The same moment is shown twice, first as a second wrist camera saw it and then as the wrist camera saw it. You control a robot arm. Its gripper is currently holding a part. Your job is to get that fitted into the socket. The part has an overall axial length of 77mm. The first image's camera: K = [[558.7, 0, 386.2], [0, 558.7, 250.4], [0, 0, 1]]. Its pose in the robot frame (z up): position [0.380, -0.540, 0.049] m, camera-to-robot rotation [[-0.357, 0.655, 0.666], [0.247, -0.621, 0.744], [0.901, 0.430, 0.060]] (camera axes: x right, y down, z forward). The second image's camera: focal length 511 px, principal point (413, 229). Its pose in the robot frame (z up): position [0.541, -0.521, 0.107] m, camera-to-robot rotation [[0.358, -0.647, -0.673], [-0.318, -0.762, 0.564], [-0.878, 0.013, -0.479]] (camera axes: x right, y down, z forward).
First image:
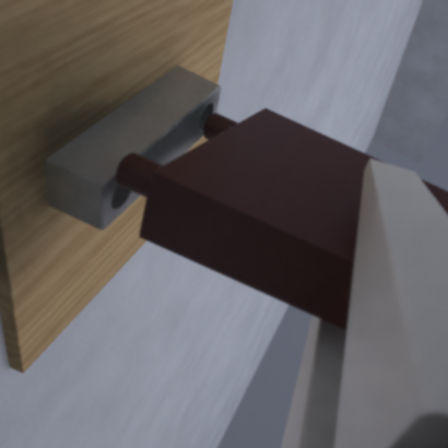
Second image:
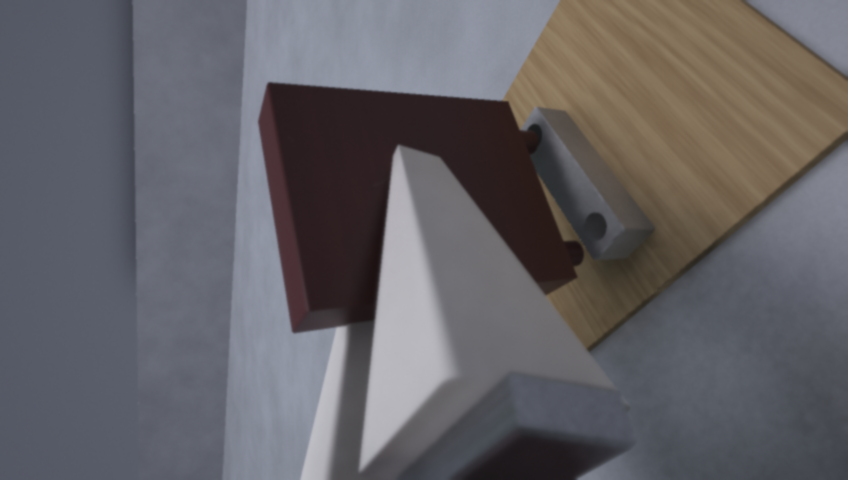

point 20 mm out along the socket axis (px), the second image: (505, 175)
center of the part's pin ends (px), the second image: (552, 195)
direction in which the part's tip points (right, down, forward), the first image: [-0.91, -0.41, -0.02]
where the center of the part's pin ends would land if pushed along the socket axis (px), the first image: (165, 140)
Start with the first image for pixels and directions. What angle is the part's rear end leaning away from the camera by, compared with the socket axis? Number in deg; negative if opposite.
-2
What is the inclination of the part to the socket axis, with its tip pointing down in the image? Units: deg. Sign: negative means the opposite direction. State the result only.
+1
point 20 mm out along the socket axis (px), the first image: (248, 188)
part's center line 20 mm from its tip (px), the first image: (254, 181)
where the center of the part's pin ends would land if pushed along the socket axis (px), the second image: (557, 195)
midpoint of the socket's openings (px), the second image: (562, 178)
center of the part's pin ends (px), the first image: (172, 143)
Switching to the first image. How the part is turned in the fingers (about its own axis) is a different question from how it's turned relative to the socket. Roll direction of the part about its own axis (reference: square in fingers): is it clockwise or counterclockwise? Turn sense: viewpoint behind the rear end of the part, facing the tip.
clockwise
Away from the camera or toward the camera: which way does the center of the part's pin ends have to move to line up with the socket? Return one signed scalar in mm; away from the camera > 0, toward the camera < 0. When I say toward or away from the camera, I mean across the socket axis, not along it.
+4.8
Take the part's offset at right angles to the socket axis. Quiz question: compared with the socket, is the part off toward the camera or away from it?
Toward it
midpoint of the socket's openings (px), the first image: (168, 151)
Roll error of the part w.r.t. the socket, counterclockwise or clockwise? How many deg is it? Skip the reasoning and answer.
14° clockwise
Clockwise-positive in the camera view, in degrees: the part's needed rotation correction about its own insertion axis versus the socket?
-14°
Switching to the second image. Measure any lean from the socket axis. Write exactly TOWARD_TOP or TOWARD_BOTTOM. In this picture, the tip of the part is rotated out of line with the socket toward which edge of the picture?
TOWARD_TOP
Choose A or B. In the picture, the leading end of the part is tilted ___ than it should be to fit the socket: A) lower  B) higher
B
